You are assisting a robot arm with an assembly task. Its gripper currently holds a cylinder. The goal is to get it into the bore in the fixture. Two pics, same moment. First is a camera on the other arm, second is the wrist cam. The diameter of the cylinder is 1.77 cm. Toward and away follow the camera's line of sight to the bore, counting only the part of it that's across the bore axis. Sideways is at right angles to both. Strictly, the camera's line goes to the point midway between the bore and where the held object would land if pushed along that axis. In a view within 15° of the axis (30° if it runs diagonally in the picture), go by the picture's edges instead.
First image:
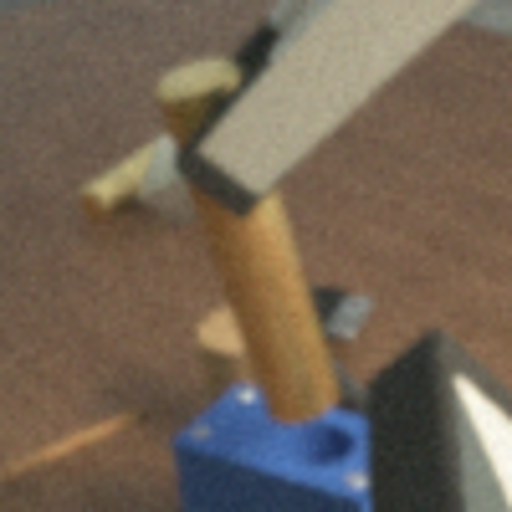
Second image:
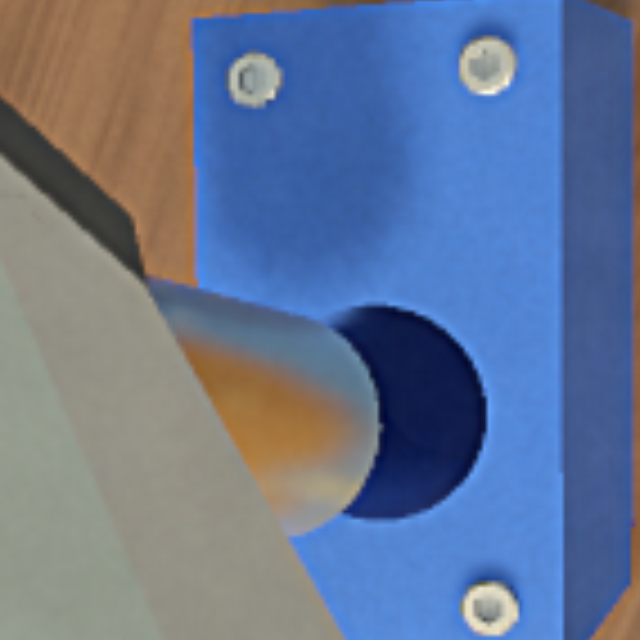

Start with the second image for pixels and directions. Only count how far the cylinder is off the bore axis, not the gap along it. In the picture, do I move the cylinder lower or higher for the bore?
Move it lower in the picture.
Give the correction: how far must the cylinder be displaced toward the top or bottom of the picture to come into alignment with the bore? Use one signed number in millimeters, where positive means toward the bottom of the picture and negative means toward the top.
+2.0 mm
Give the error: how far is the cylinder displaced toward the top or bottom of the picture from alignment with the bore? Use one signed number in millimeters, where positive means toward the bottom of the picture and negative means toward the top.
-2.0 mm
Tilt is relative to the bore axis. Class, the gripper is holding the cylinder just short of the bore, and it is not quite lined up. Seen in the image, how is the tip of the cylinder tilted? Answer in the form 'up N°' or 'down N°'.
down 12°
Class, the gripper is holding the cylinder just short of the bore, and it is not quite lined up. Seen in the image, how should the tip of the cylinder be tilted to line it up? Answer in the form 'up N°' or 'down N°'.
up 12°
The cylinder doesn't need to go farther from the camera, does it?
No, it doesn't.
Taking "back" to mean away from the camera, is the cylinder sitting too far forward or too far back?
too far back
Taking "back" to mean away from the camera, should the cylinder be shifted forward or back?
forward
